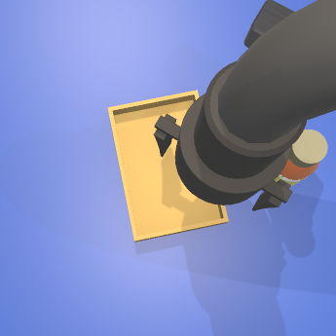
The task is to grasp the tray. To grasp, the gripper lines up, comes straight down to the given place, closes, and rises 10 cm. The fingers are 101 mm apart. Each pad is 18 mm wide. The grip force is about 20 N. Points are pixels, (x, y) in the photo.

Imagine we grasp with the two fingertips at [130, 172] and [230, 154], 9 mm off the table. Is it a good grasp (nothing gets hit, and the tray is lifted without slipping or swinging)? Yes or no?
Yes
